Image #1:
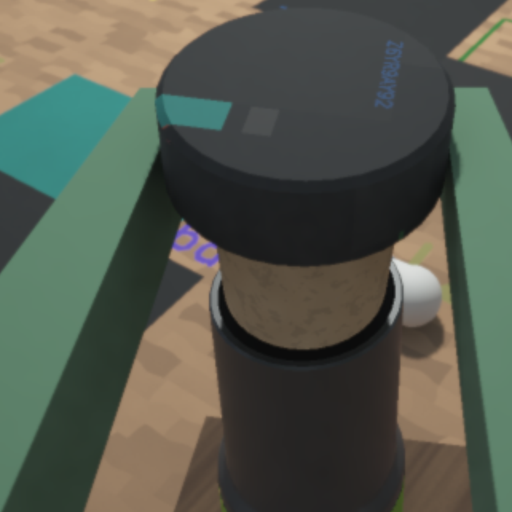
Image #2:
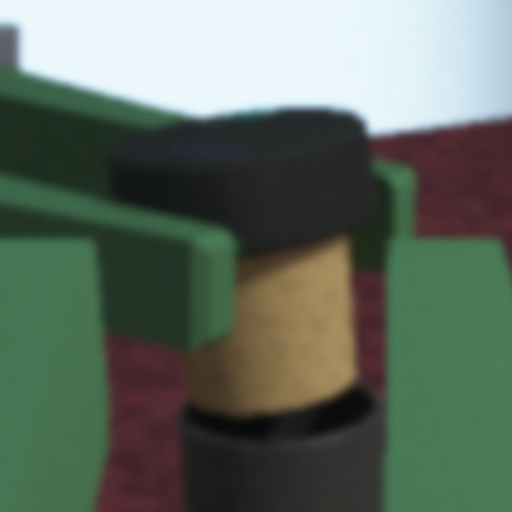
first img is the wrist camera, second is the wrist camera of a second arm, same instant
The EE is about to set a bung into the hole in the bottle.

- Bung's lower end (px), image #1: (305, 279)
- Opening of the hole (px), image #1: (307, 288)
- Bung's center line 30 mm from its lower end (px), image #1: (307, 133)
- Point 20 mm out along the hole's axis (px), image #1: (304, 191)
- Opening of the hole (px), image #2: (281, 407)
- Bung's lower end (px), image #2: (272, 383)
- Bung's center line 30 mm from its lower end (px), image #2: (245, 190)
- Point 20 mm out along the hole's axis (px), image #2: (274, 279)
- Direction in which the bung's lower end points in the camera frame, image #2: [0.12, 0.97, 0.22]
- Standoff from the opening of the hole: 3.5 mm
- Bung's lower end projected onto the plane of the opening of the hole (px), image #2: (273, 405)
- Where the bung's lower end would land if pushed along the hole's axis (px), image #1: (306, 295)

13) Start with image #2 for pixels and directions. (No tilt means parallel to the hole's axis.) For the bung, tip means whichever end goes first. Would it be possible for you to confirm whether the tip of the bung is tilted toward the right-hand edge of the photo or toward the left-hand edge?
It is tilted toward the right-hand edge.

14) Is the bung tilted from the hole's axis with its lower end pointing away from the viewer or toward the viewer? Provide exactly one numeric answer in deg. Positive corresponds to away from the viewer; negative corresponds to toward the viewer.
-1

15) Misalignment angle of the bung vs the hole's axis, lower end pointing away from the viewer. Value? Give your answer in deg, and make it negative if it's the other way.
-1

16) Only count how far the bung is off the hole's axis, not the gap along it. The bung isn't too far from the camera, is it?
Yes, it is.

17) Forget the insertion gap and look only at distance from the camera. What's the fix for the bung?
Move it toward the camera.
